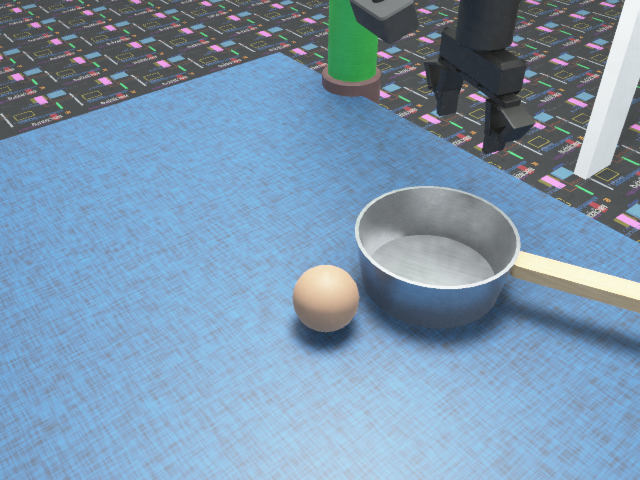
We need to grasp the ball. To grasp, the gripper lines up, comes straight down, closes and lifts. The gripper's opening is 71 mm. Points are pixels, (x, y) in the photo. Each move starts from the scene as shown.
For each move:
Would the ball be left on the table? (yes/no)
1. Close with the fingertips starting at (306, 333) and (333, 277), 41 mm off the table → yes
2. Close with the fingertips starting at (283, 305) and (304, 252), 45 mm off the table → yes
